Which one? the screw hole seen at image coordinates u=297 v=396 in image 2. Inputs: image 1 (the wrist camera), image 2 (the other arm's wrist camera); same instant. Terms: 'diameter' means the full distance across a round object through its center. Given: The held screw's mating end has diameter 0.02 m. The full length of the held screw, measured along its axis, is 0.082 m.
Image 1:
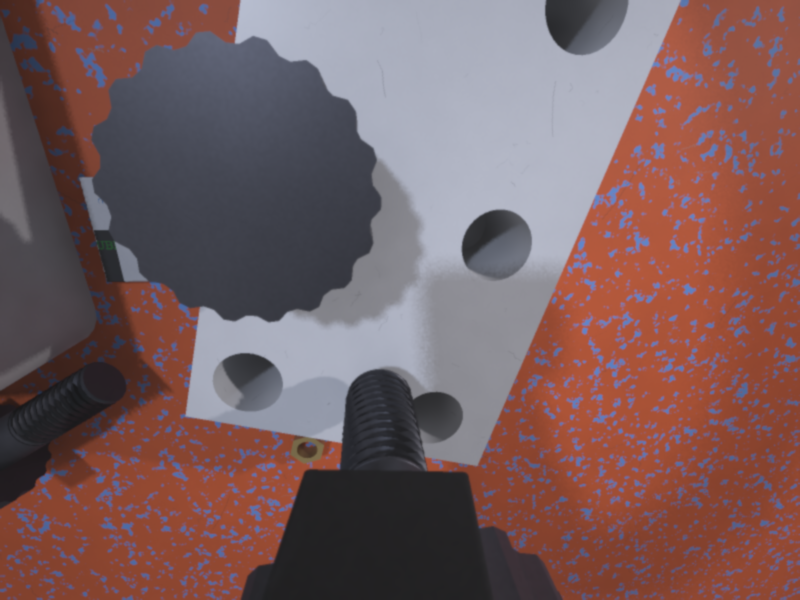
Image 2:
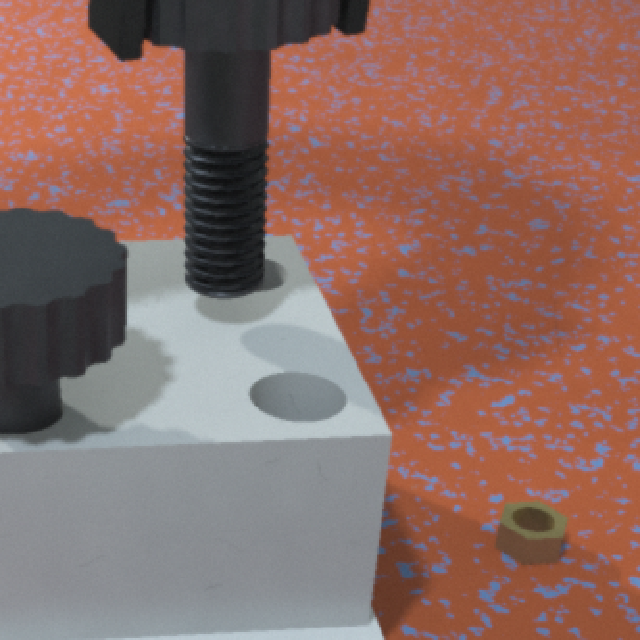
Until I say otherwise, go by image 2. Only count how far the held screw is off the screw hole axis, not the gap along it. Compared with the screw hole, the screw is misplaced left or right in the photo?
Left

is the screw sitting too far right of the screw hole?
no

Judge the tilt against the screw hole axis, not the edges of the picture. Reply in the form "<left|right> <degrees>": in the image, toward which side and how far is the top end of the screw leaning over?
left 2

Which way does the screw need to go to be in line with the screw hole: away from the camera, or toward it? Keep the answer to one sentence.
It needs to go toward the camera.

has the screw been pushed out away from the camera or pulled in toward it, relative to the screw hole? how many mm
pushed out away from the camera, 36.4 mm

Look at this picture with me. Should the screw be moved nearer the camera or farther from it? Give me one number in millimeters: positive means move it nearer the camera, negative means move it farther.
+36.4 mm
